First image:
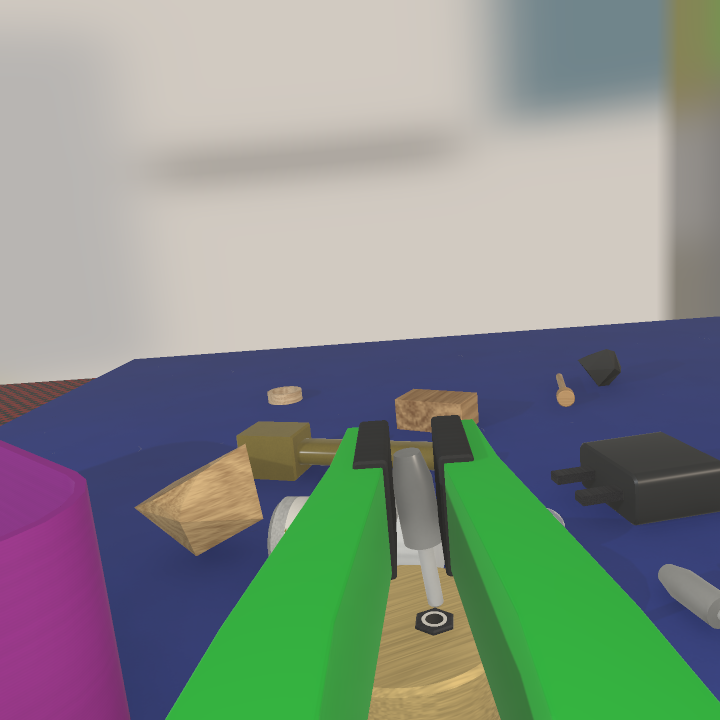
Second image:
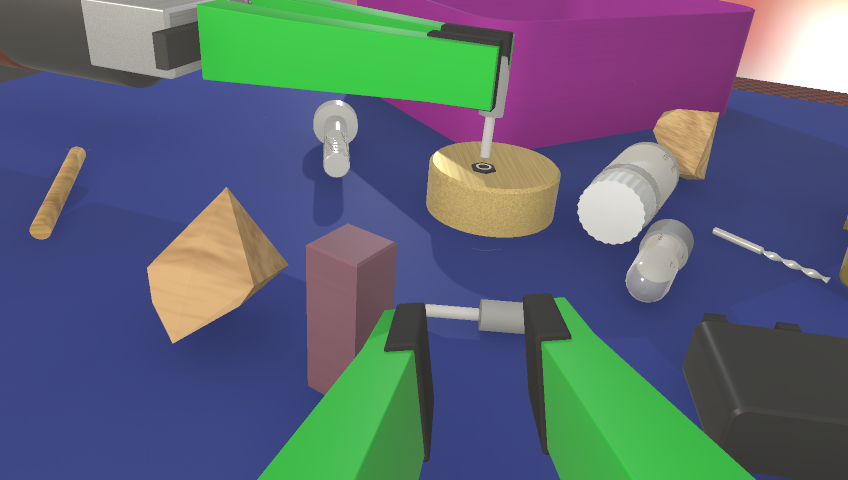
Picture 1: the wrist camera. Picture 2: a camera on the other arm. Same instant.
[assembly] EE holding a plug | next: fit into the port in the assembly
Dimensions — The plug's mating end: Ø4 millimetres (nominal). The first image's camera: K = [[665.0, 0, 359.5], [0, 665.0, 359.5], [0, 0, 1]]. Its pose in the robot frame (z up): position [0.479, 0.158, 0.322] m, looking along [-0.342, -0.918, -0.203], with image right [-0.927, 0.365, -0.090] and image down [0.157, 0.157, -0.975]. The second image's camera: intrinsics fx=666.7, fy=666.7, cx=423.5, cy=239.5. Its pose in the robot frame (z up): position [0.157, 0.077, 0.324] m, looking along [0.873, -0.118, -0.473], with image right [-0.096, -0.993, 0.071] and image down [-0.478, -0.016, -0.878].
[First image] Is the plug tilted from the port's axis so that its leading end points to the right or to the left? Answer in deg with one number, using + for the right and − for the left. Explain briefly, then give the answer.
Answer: Leading end at (436, 604)
30 mm back along its center line: (415, 495)
If it were straight, that would be at (428, 494)
The difference has a component of 13.1 px to the left
At about 4.08 px/mm, that's 13.1 / 4.08 = 3.2 mm
Its top leans asin(3.2 / 30) = 6° that way, so its leading end points to the right
Final answer: 6
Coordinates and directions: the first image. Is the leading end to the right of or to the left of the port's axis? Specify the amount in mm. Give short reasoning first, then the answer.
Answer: Leading end at (436, 604), port at (434, 618)
Gap along the axis ≈ 4.1 mm
Pushed straight in, it lands at (437, 618)
Its miss has a component of 3.1 px to the right
Scale that way ≈ 3.93 px/mm
Offset = 3.1 / 3.93 = 0.8 mm
Final answer: 0.8 mm right
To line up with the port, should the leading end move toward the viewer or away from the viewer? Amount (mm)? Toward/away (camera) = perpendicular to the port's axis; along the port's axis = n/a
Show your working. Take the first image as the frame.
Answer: The first image: leading end at (436, 604), port at (434, 618)
The second image: leading end at (484, 158), port at (483, 166)
Let g be the gap along the axis, d the offset away from the first image's camera, and s the offset to the right in the first image
s ≈ 0.8 mm
In the first image it looks 3.5 mm out along the axis: 0.84 g + 0.55 d = 3.5
In the second image it looks -0.1 mm across the axis (right is positive): 0.98 d - 0.22 s = -0.1
Solving: g = 4.1 mm, d = 0.1 mm
Final answer: 0.1 mm toward
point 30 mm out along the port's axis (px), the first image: (426, 509)
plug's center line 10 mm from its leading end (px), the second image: (488, 134)
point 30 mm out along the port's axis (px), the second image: (492, 96)
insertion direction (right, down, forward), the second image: [-0.07, 0.88, 0.47]
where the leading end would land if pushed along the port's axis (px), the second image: (483, 167)
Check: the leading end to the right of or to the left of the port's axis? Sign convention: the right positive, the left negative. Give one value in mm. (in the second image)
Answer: -0.1
